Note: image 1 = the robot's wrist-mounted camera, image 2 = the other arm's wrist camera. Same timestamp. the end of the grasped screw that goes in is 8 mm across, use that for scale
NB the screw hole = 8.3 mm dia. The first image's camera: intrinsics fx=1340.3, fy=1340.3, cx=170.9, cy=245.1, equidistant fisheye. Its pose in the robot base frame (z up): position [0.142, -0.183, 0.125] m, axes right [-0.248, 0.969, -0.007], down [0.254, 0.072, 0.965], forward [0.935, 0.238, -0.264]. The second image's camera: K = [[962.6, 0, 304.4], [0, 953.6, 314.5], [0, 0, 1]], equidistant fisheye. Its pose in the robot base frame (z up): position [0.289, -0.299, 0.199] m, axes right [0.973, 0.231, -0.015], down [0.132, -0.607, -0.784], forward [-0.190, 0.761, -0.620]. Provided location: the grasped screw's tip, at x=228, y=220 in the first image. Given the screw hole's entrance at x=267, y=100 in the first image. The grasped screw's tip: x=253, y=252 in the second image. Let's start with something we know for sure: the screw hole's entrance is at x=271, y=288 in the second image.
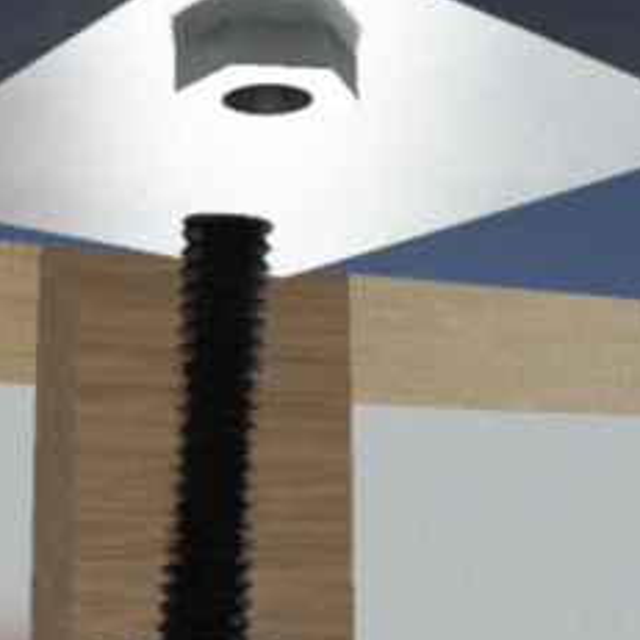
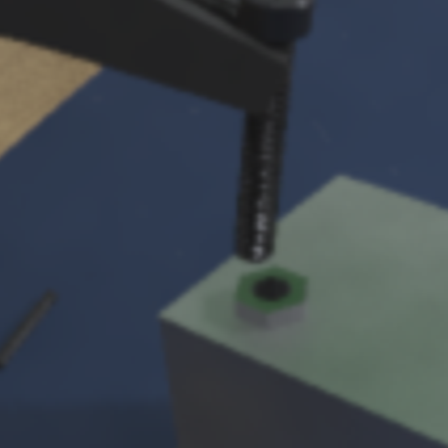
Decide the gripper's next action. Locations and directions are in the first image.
Tilt the grasped screw's back end 3° to the right and 6° nearer to the camera, pivoting on its tip. Shift the grasped screw 0.3 cm to the right and 0.3 cm further from the camera. Then slide it straight in.
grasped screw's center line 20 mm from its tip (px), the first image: x=213, y=466
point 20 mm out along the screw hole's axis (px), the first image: x=270, y=327
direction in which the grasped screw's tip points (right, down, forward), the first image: [0.06, -0.99, 0.15]
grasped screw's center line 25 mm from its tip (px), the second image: x=263, y=142
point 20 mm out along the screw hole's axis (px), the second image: x=267, y=205
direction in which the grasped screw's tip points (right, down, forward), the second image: [-0.10, 0.75, 0.66]
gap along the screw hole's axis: 1.2 cm
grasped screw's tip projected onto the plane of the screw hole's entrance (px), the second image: x=256, y=299
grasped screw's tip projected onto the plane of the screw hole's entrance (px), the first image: x=227, y=86
